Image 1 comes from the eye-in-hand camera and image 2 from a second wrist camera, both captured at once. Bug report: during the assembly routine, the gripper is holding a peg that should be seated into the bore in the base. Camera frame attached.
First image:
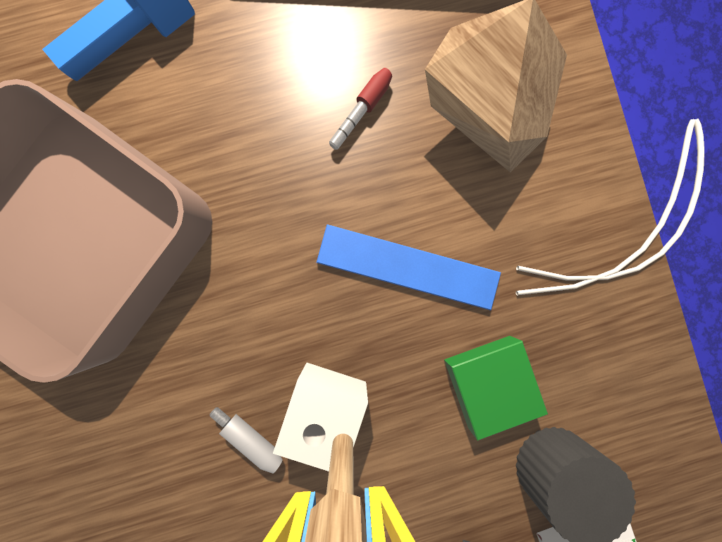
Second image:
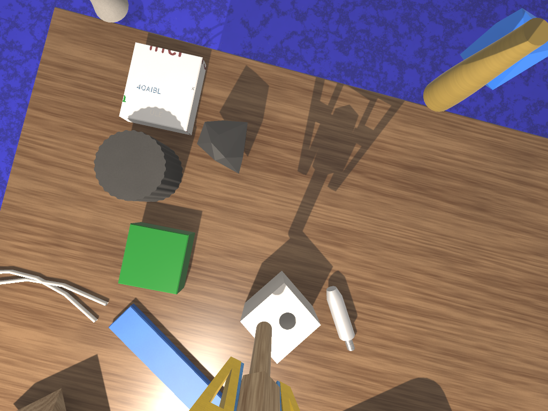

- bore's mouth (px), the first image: (314, 435)
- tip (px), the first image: (342, 444)
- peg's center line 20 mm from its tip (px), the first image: (341, 476)
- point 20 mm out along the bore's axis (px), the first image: (307, 464)
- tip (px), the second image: (264, 329)
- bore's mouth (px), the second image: (287, 321)
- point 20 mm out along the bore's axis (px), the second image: (290, 341)
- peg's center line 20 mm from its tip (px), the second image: (261, 355)
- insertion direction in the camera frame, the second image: [-0.02, 0.01, 1.00]
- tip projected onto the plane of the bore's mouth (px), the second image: (264, 315)
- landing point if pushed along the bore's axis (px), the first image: (344, 425)
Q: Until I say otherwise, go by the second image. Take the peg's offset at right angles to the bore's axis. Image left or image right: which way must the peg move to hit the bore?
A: Image right
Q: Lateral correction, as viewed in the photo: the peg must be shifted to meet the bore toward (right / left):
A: Right
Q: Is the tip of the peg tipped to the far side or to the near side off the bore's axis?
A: near side
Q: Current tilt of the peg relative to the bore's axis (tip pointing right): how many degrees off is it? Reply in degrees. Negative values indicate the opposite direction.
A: 2
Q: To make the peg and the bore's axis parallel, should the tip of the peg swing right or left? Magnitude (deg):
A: left, 2°
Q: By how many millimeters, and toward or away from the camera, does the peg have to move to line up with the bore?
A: 5 mm away from the camera.
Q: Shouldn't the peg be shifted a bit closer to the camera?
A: No
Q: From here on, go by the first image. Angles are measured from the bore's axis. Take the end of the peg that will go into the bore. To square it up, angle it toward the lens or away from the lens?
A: Toward the lens
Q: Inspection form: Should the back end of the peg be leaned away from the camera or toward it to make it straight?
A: The back end should be leaned 3° away from the camera.
